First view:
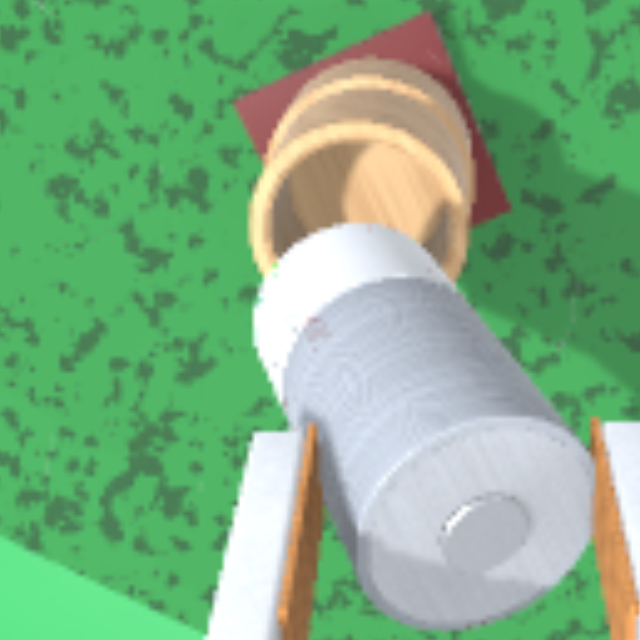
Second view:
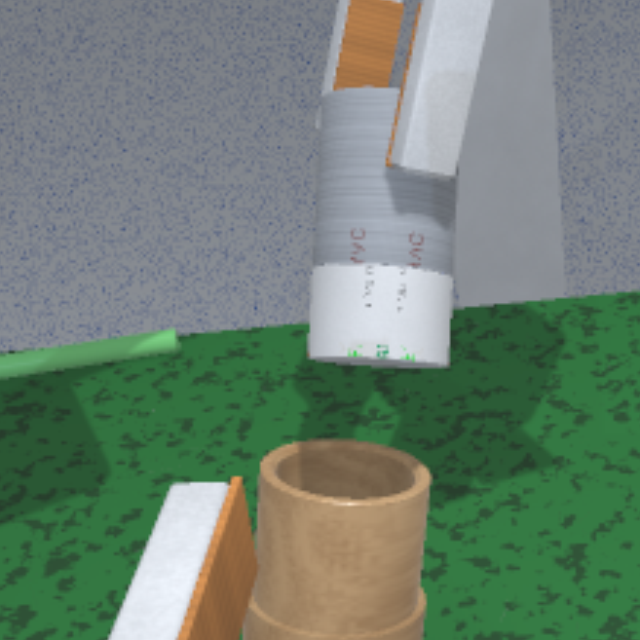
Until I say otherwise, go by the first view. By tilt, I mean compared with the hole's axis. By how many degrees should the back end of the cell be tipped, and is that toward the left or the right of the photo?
20.3°, toward the left.
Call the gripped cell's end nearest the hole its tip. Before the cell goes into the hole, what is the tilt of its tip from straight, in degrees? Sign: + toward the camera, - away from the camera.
+2.1°
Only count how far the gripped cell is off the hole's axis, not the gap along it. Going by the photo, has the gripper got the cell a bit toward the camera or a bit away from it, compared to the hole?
A bit away from the camera, 6 mm.
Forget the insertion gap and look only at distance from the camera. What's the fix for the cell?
Move it toward the camera.
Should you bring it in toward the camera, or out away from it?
In toward the camera
